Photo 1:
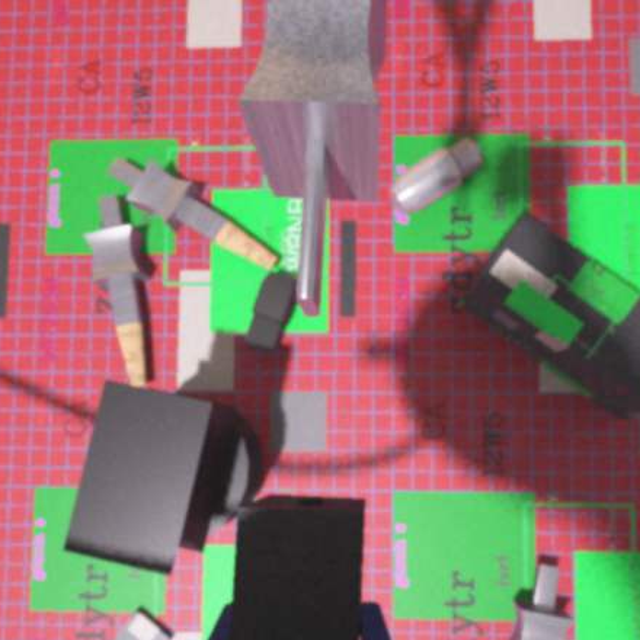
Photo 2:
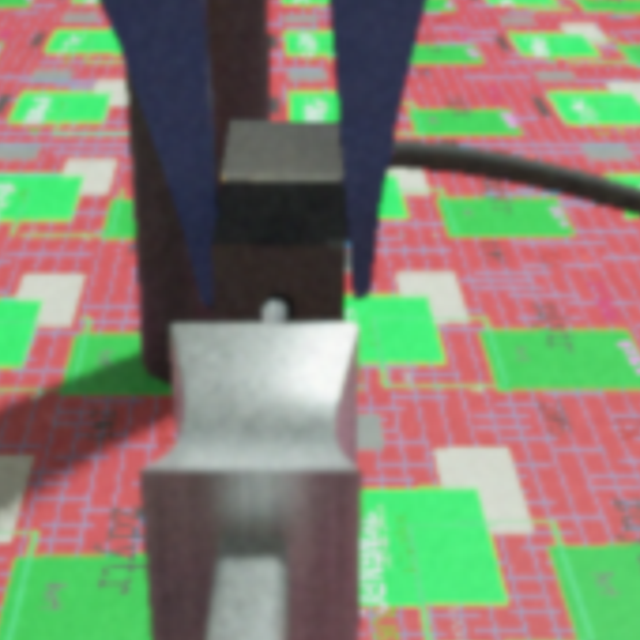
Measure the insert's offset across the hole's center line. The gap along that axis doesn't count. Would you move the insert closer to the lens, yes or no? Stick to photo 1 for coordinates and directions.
No

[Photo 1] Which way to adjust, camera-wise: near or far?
Far.

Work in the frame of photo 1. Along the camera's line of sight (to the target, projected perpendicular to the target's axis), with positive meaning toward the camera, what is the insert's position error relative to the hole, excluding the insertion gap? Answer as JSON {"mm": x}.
{"mm": 11.0}

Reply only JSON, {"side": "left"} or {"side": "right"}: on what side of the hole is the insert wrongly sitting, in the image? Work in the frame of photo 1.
{"side": "left"}
